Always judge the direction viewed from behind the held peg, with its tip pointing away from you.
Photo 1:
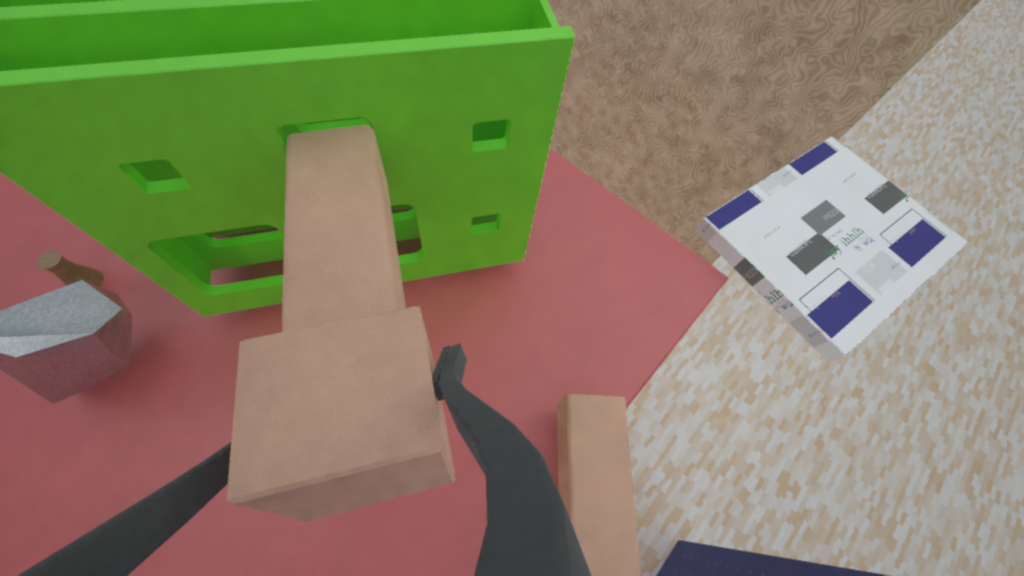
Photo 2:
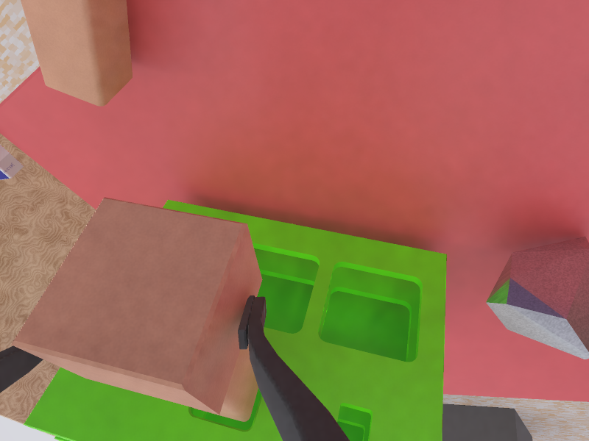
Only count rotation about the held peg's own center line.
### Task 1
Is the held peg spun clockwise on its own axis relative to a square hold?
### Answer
Yes
